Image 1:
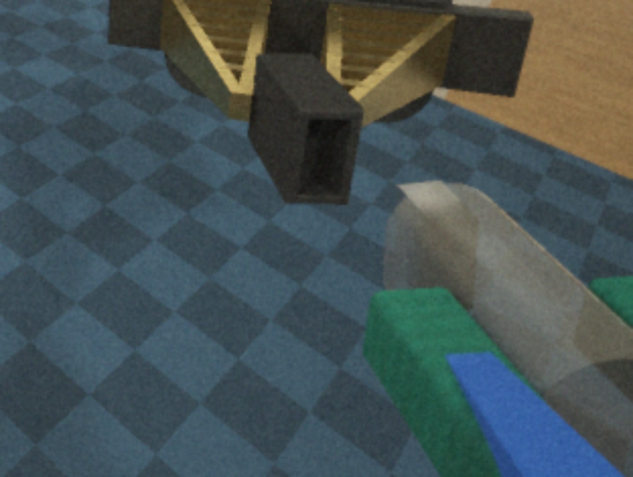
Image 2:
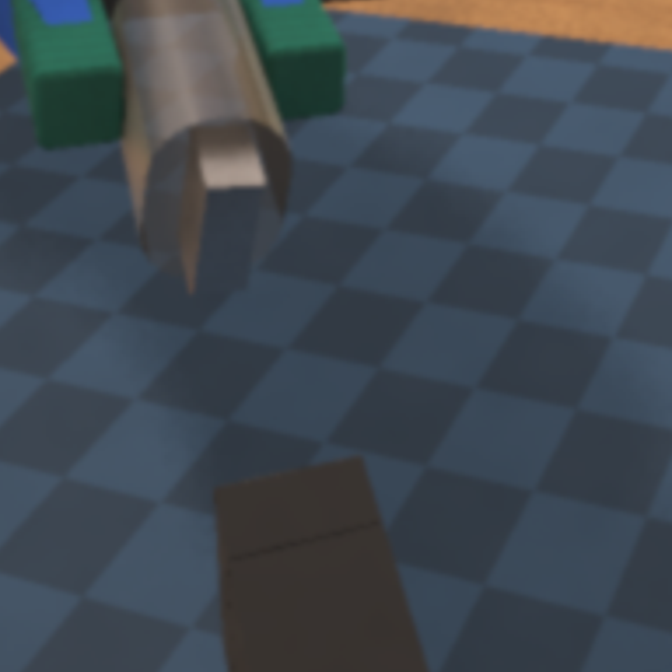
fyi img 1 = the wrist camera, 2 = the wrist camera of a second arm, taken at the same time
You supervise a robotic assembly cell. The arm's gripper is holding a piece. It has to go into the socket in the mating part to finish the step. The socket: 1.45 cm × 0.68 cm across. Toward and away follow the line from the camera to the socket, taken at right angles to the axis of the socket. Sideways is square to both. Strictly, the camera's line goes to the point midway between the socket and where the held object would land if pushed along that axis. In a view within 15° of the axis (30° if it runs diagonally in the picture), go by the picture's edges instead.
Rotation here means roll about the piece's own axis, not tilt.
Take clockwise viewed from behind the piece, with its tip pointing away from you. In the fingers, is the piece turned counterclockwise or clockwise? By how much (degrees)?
Counterclockwise, 6°
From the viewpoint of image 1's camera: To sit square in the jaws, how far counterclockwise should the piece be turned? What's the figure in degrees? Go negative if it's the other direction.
-6
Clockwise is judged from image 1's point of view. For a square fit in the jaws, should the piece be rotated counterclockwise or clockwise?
Clockwise
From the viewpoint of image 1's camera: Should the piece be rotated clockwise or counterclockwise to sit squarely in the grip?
Clockwise
